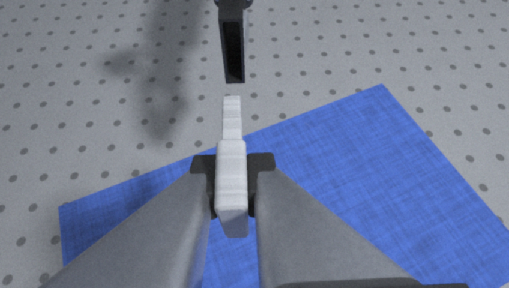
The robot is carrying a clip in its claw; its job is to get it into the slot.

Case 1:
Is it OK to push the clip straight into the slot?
Yes. It's lined up and straight, so guide it straight in.
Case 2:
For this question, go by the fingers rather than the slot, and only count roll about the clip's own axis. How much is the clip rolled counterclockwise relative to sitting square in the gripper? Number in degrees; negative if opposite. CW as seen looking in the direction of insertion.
0
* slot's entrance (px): (233, 55)
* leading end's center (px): (233, 121)
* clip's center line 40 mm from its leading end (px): (234, 216)
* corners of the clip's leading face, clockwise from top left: (222, 96), (240, 95), (242, 140), (229, 141)
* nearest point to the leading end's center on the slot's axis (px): (233, 121)
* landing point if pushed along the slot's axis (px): (233, 55)
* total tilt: 0 deg
